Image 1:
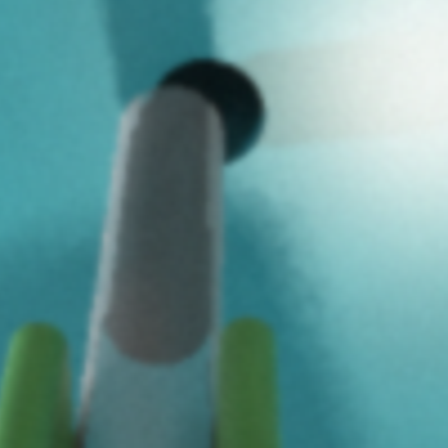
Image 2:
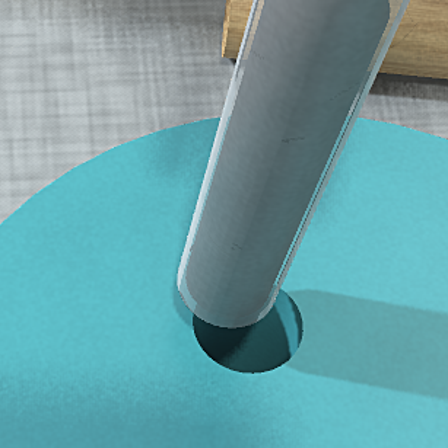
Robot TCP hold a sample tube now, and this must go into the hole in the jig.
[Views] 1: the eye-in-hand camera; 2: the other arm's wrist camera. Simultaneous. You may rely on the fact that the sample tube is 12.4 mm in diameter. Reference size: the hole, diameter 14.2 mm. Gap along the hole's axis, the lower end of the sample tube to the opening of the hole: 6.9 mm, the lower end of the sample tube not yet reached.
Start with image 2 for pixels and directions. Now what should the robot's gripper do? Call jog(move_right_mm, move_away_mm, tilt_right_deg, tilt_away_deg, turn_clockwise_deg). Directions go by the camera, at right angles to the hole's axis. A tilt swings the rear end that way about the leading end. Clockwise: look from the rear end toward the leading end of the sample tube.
jog(3.8, -0.4, -4, 0, 0)
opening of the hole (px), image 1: [207, 113]
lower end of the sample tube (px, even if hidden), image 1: [171, 133]
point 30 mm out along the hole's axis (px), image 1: [187, 210]
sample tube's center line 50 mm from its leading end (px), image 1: [157, 319]
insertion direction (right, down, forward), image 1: [0.04, -0.44, 0.90]
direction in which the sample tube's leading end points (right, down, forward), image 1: [-0.02, -0.44, 0.90]
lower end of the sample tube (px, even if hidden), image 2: [225, 287]
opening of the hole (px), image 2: [247, 323]
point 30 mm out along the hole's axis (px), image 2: [286, 186]
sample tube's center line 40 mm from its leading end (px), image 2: [302, 74]
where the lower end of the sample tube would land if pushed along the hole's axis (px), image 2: [219, 314]
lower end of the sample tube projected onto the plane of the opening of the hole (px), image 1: [176, 113]

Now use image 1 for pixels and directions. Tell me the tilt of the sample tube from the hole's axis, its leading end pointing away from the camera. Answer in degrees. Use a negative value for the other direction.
1

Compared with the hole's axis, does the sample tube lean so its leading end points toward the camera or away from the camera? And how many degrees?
away, 1°
